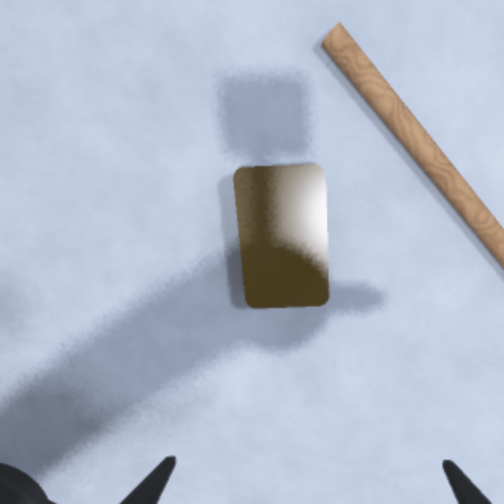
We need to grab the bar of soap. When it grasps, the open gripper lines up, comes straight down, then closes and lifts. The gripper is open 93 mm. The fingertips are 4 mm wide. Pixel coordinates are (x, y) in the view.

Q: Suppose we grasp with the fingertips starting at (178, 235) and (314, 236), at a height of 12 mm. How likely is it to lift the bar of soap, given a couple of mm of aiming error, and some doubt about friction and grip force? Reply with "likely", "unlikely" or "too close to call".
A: unlikely
